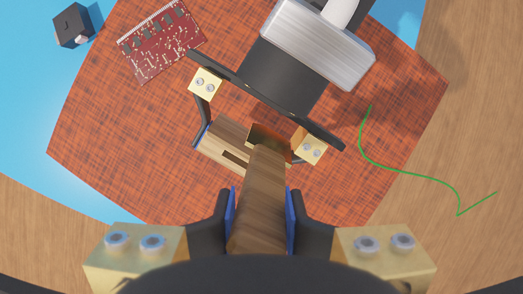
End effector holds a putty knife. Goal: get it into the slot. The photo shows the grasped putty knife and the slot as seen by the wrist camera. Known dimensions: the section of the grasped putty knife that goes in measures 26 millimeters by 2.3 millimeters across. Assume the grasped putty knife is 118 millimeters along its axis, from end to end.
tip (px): [271, 130]
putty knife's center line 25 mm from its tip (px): [269, 143]
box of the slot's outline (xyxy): [221, 149, 260, 175]
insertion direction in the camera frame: [0.03, -0.33, 0.94]
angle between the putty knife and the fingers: 4°
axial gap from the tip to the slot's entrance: 9.0 mm
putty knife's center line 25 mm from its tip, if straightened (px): [271, 143]
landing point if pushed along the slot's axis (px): [271, 126]
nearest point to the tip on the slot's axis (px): [239, 167]
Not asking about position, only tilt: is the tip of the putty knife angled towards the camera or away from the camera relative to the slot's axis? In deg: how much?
1° towards
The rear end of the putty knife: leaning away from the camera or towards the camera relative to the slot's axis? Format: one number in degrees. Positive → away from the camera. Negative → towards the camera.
1
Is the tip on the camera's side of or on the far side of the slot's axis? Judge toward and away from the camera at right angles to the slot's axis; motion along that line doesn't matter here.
camera's side
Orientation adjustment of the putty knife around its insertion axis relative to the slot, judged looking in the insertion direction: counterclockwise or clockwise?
clockwise
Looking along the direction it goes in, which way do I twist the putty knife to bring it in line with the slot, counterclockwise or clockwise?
Twist it 4° clockwise.
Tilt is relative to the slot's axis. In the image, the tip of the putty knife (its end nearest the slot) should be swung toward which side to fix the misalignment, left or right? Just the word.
left
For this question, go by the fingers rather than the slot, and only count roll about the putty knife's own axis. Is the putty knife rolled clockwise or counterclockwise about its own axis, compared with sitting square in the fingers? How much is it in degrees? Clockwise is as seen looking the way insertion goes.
28° clockwise
